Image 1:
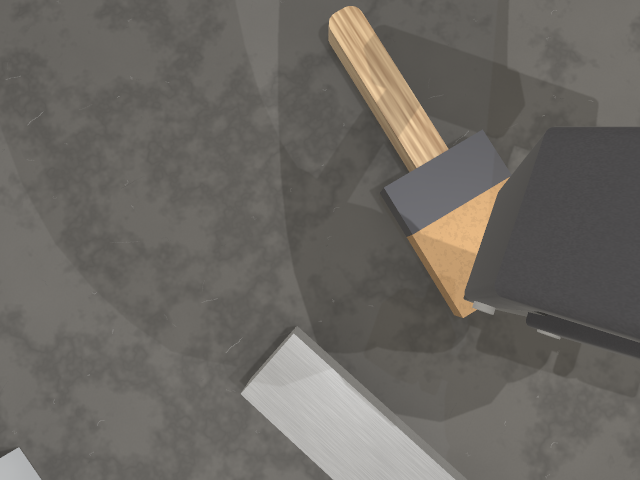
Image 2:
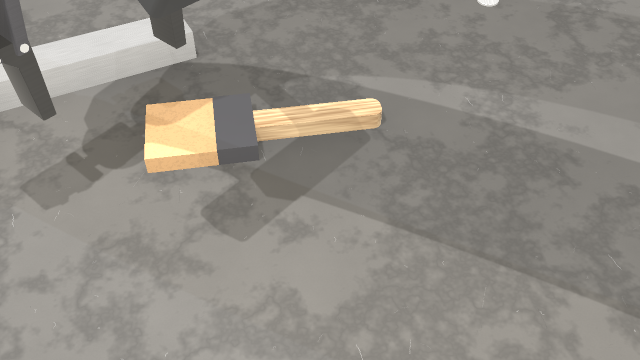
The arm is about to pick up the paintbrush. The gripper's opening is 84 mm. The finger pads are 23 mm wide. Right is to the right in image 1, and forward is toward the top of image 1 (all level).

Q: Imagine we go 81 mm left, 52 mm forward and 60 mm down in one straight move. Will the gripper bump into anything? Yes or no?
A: Yes
